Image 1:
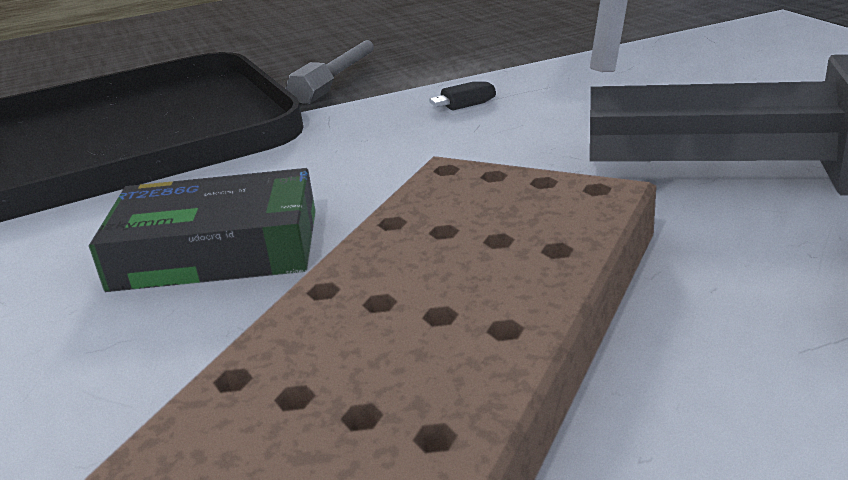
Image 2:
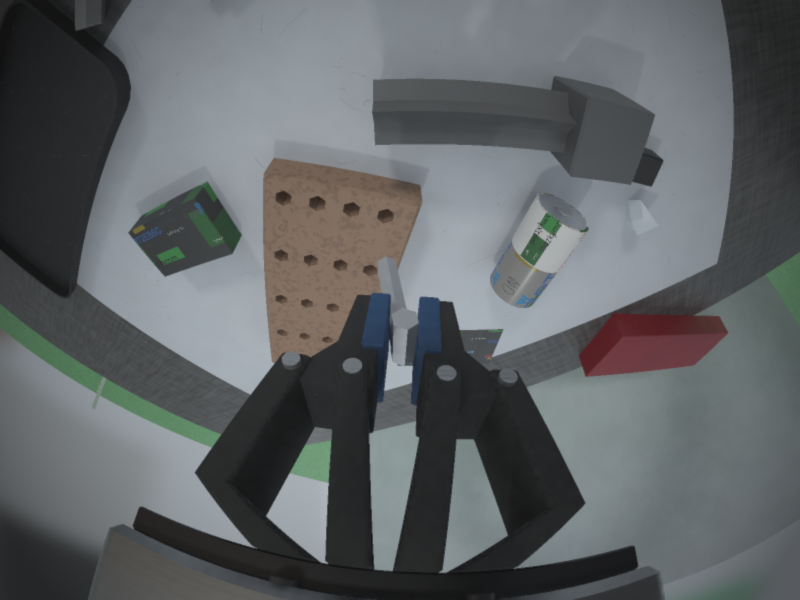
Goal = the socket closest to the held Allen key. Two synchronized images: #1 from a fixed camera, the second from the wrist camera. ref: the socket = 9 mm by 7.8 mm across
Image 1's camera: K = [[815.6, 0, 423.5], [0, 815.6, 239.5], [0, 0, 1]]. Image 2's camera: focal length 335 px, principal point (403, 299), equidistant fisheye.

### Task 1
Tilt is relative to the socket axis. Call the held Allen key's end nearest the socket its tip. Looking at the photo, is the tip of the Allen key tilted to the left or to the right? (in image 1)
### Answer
To the left.
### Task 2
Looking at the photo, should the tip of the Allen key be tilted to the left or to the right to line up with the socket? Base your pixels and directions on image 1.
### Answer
To the right.
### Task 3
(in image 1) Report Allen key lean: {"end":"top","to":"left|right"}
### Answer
{"end":"top","to":"right"}
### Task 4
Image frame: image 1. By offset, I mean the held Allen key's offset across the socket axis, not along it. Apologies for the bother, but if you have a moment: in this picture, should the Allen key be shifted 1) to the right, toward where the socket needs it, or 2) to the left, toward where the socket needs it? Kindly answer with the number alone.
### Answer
2
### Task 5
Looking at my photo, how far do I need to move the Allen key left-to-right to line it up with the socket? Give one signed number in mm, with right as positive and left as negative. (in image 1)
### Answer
-1 mm
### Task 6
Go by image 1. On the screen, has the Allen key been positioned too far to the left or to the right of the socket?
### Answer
It has been positioned too far to the right.
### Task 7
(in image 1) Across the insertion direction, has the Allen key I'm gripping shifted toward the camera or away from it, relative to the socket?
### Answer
It has shifted away from the camera.
